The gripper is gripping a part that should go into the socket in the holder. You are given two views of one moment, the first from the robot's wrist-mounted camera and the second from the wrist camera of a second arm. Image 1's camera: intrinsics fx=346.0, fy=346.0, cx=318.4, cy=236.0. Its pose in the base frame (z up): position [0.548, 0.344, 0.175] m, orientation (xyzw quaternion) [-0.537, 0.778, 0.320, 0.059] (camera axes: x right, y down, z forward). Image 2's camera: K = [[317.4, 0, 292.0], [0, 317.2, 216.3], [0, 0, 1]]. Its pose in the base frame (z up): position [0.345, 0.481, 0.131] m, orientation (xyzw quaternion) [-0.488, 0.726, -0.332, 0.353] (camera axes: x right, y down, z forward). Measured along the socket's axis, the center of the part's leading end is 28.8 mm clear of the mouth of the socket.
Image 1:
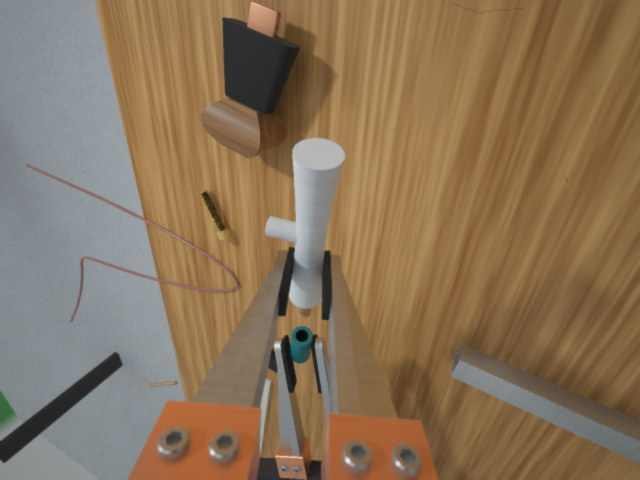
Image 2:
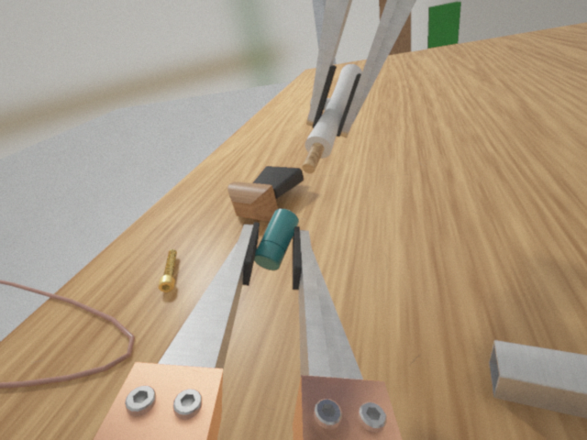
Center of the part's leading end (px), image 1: (303, 312)
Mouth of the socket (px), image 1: (301, 335)
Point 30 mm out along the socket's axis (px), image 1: (304, 307)
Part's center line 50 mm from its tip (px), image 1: (310, 242)
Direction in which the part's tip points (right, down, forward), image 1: [-0.08, 0.65, 0.75]
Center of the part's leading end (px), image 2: (308, 168)
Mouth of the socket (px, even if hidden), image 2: (287, 216)
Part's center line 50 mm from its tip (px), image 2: (336, 108)
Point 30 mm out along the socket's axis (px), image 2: (308, 169)
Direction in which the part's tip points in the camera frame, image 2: [-0.34, 0.76, -0.55]
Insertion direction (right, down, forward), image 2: [-0.34, 0.76, -0.55]
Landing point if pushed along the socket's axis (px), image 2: (287, 214)
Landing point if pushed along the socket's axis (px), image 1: (301, 339)
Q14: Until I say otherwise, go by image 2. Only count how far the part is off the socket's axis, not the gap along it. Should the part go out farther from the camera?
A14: Yes
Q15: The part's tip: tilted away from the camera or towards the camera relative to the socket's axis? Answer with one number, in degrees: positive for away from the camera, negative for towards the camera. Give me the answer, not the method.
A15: 0
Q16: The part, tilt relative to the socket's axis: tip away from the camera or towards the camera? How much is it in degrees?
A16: 0°
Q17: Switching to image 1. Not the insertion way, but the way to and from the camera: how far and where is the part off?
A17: 1.9 mm too close to the camera
